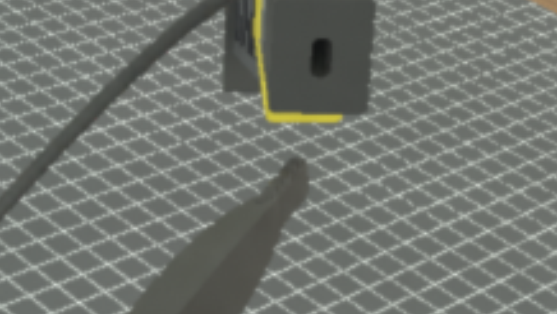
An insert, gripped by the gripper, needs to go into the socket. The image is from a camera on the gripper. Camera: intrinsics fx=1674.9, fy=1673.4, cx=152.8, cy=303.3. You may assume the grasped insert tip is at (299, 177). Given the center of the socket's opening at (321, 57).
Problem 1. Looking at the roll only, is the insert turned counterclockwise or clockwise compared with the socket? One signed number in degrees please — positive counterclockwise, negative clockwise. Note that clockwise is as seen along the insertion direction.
7
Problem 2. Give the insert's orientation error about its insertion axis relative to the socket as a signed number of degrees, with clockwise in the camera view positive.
-7°
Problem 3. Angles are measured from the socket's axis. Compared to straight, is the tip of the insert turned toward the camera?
No
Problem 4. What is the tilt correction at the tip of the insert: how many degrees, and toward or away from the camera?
10° toward the camera
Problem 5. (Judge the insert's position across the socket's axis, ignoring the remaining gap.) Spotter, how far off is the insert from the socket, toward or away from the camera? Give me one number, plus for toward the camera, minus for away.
-5 mm
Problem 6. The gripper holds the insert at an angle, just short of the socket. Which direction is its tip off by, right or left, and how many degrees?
Right, 16 degrees
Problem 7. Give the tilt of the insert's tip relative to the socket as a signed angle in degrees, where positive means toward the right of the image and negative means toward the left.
+16°
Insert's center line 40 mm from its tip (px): (197, 300)
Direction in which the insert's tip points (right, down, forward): [0.32, -0.36, 0.88]
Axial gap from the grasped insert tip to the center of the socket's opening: 23 mm
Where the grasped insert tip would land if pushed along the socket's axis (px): (287, 103)
